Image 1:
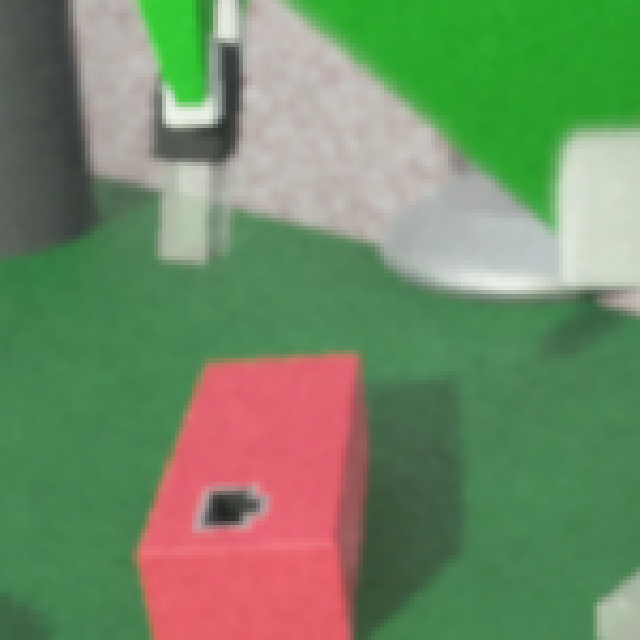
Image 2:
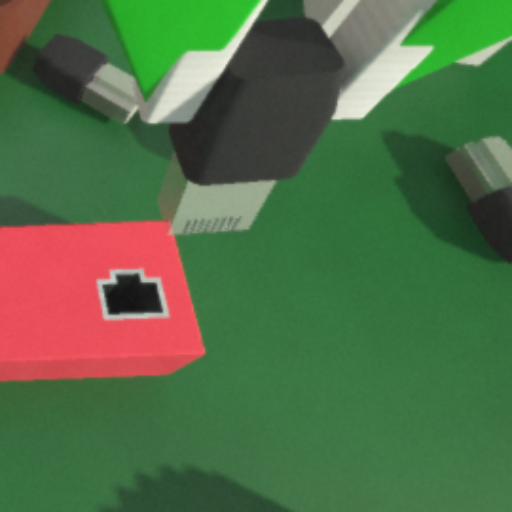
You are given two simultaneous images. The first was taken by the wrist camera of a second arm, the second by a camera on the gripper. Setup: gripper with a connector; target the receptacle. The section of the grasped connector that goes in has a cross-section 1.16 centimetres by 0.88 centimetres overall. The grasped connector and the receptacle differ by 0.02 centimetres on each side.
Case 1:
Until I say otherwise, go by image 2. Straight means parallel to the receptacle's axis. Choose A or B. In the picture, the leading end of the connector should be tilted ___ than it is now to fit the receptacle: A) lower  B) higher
B

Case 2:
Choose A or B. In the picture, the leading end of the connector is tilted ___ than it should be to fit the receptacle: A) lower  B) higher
A

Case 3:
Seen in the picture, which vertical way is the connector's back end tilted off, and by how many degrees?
Up, 9°

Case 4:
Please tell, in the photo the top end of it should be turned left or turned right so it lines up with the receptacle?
right

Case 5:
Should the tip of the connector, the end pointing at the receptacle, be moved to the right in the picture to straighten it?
No

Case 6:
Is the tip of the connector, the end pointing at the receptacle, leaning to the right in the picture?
Yes

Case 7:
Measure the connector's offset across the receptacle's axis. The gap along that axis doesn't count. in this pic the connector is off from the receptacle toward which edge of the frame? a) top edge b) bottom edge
b

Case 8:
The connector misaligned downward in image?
Yes

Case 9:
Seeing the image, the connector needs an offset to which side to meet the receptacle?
The right

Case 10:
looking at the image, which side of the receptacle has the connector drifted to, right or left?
left
